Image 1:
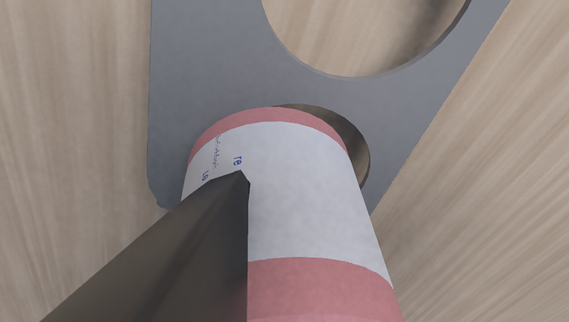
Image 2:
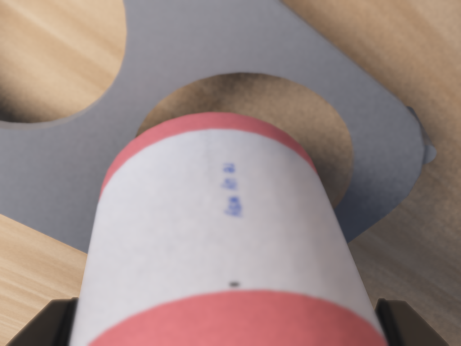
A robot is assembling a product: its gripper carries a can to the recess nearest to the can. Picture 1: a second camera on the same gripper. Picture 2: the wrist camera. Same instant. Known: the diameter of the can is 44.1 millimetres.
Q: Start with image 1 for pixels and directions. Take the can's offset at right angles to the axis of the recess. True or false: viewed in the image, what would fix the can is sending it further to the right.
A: True

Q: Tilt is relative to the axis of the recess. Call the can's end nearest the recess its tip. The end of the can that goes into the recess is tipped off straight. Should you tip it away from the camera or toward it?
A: away

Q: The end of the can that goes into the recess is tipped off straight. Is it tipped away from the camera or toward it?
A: toward

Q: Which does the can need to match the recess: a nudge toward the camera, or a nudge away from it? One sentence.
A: It needs a nudge away from the camera.

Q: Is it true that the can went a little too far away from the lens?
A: No

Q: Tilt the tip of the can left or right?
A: Right

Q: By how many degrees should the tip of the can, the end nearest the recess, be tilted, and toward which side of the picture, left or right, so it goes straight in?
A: 5.0° to the right

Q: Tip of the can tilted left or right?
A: Left
